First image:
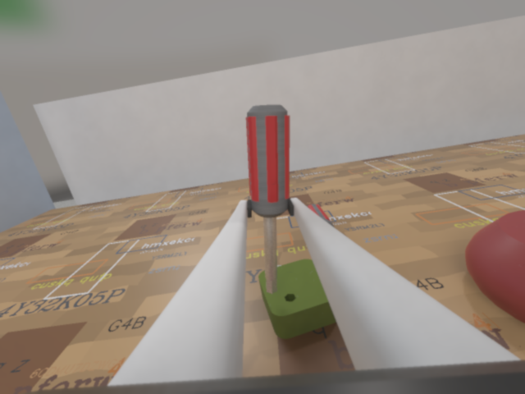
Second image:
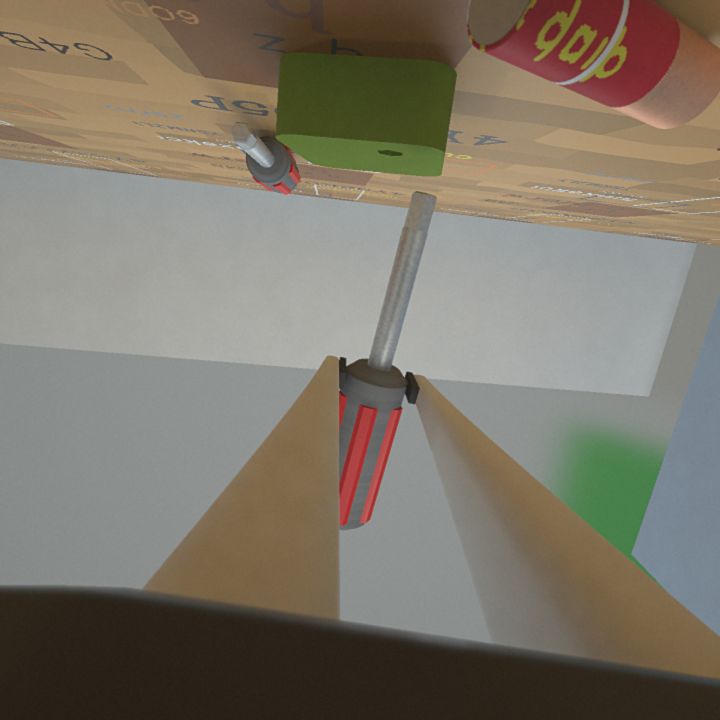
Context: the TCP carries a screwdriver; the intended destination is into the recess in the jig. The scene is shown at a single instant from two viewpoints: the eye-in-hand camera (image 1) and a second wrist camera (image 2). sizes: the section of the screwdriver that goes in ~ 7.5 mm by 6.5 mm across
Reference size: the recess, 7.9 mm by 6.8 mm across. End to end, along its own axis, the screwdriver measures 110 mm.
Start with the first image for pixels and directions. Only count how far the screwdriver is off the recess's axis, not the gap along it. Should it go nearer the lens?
No
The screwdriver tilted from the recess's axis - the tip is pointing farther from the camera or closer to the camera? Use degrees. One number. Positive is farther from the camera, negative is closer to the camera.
-1
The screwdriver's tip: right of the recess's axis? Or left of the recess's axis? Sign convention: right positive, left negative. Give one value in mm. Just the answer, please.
-10.9
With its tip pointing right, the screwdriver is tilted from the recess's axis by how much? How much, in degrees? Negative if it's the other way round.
-7
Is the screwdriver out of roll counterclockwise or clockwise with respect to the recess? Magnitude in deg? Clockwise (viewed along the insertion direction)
Unclear from this view: probably between 16 degrees clockwise and 12 degrees counterclockwise. I'd look again from closer, or from another side.
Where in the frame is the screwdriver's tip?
(271, 290)
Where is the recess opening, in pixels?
(290, 297)
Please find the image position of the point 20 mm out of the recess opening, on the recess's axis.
(286, 272)
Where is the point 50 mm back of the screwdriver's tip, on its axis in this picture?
(269, 217)
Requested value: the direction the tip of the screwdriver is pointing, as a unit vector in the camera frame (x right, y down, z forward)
[0.03, 0.95, 0.30]
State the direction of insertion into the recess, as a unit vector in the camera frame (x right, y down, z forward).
[0.16, 0.93, 0.32]
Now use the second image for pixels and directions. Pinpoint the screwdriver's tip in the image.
(425, 193)
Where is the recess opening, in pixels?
(390, 153)
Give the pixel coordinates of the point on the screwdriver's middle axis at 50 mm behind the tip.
(380, 359)
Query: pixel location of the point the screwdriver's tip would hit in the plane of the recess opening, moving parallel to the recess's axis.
(430, 156)
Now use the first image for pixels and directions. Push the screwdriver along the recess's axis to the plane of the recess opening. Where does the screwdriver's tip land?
(273, 302)
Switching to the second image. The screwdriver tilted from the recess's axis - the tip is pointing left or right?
right
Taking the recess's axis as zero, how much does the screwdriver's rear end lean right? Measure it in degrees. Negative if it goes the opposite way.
-7
